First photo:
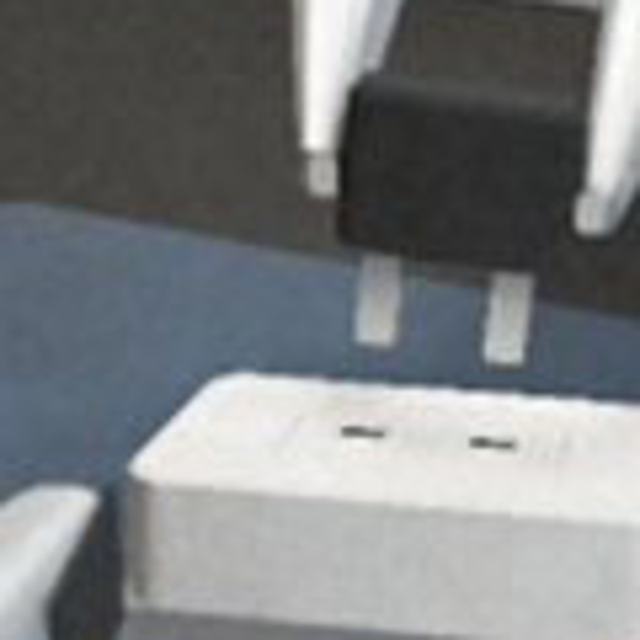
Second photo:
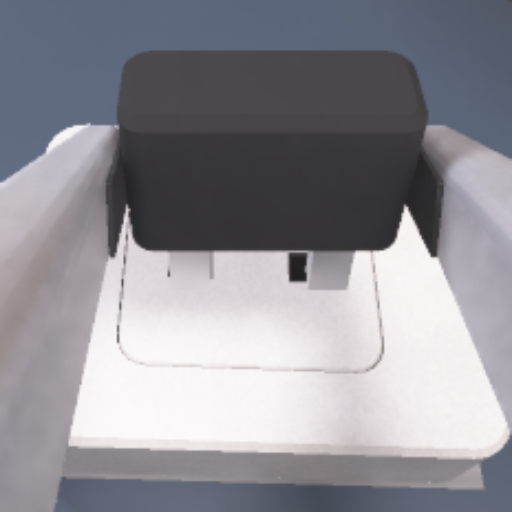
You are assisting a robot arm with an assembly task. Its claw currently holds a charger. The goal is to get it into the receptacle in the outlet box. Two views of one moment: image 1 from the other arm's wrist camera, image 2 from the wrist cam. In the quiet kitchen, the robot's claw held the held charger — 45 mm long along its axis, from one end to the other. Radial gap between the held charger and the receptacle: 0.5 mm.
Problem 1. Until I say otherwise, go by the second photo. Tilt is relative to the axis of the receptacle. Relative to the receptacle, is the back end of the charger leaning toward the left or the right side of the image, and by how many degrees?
Toward the left side, 6 degrees
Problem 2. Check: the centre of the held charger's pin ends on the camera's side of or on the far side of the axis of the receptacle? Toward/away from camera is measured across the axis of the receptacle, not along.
Camera's side
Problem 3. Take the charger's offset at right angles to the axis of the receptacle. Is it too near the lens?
Yes
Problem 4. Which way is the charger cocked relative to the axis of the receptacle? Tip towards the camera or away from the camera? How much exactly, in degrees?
8 degrees towards
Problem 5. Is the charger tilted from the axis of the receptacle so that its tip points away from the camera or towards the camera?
Towards
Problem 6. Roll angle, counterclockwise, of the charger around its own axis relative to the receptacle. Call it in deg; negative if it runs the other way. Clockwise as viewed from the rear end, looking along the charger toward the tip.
0
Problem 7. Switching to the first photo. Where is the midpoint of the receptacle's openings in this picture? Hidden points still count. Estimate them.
(428, 438)
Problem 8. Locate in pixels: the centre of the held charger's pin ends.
(439, 349)
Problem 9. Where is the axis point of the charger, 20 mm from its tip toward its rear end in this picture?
(452, 238)
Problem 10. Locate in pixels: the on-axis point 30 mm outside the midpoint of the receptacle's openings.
(437, 261)
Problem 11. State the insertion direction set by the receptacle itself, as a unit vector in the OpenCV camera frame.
[-0.05, 0.97, 0.25]
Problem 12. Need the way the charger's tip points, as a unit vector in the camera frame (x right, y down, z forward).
[-0.10, 0.91, 0.41]
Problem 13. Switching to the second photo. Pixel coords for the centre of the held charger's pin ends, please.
(258, 280)
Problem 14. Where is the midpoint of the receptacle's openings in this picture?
(250, 265)
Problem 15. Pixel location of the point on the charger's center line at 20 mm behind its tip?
(263, 205)
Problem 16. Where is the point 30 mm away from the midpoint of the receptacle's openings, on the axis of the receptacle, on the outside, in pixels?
(271, 183)
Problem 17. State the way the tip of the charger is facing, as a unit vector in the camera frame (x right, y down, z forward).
[0.00, 0.74, 0.67]
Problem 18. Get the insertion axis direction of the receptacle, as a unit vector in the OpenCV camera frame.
[-0.07, 0.62, 0.78]
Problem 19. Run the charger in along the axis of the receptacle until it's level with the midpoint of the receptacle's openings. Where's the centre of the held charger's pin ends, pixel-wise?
(250, 311)
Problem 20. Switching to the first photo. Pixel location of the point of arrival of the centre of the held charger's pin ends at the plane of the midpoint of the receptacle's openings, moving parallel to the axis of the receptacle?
(435, 424)
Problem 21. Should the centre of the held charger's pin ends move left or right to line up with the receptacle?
Left
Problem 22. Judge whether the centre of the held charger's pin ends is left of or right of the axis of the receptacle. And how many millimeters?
1 mm right
